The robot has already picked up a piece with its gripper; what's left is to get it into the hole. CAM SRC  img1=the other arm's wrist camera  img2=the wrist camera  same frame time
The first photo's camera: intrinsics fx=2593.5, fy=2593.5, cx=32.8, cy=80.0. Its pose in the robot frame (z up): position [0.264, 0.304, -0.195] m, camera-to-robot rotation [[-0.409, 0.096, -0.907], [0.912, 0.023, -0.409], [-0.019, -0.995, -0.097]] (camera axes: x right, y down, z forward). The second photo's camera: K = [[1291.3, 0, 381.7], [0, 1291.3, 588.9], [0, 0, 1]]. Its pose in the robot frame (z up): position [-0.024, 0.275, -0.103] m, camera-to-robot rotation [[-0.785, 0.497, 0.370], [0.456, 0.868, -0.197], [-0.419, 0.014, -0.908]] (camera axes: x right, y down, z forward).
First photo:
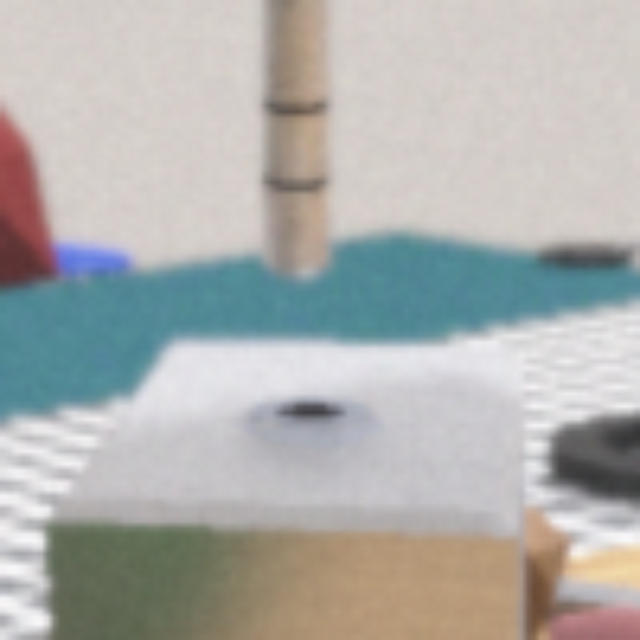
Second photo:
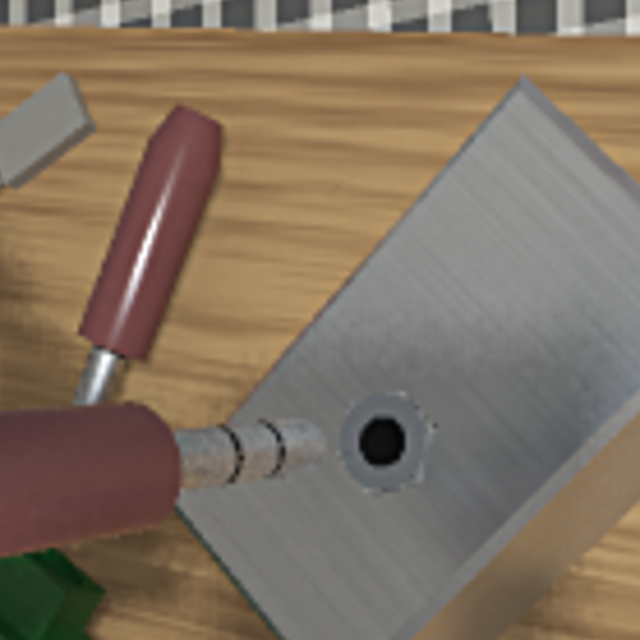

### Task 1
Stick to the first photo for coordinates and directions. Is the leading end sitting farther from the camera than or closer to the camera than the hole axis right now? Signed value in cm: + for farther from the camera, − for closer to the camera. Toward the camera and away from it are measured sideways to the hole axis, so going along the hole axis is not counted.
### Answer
-0.30

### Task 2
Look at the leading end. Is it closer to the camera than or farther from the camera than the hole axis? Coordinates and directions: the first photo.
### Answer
Closer

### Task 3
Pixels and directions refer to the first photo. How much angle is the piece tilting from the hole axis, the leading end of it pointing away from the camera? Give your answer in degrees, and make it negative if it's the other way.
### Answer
12

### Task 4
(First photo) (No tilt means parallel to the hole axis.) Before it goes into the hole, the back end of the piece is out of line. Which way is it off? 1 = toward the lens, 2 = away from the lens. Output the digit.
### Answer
1

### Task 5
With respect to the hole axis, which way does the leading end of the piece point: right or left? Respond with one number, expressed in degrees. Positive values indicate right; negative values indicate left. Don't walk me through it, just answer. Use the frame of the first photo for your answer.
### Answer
0
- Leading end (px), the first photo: [296, 269]
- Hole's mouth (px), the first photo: [310, 411]
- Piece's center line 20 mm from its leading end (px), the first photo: [295, 69]
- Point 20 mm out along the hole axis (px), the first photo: [309, 208]
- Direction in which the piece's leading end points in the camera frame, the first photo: [0.03, 0.95, 0.30]
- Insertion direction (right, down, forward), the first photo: [0.02, 1.00, 0.10]
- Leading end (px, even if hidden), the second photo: [308, 444]
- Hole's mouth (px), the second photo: [382, 441]
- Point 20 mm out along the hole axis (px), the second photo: [308, 426]
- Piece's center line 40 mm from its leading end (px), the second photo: [57, 476]
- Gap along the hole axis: 1.45 cm
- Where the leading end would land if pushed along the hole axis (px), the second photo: [361, 454]
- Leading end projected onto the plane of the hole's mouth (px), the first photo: [298, 418]

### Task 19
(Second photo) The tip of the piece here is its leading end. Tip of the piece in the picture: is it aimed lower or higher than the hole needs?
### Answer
higher

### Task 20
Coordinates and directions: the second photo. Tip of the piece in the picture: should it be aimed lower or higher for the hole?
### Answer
lower
